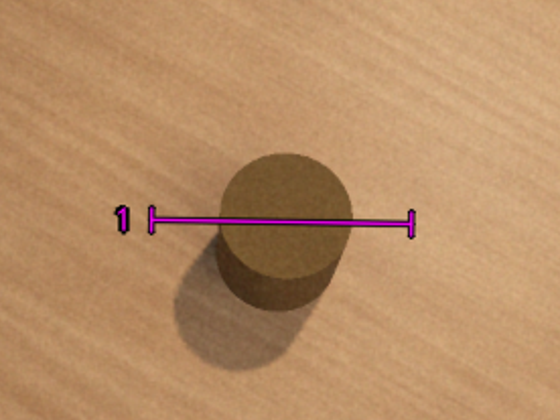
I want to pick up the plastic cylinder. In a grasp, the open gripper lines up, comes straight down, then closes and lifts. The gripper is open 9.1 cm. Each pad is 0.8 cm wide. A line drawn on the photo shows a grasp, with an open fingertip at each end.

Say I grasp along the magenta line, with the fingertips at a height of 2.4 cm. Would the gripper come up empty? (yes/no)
no
